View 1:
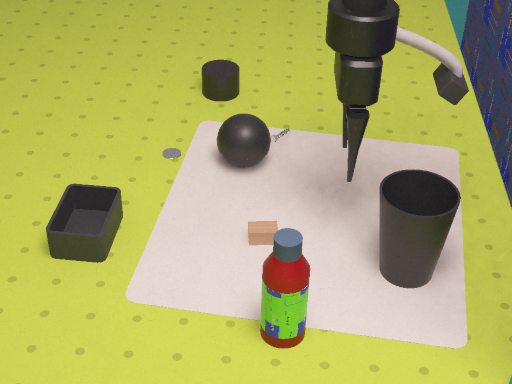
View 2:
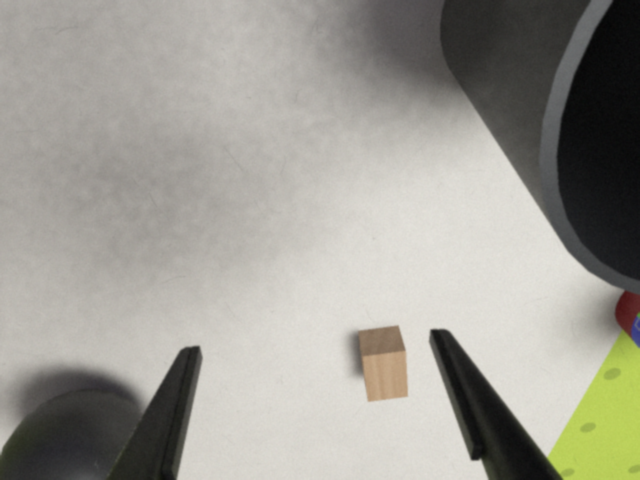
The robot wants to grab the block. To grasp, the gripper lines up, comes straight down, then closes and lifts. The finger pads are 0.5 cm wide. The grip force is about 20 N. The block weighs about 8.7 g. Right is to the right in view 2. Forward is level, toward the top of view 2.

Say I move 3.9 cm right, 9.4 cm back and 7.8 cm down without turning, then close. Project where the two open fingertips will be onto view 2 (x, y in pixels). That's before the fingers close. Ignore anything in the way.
[321, 370] and [442, 361]

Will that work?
Yes
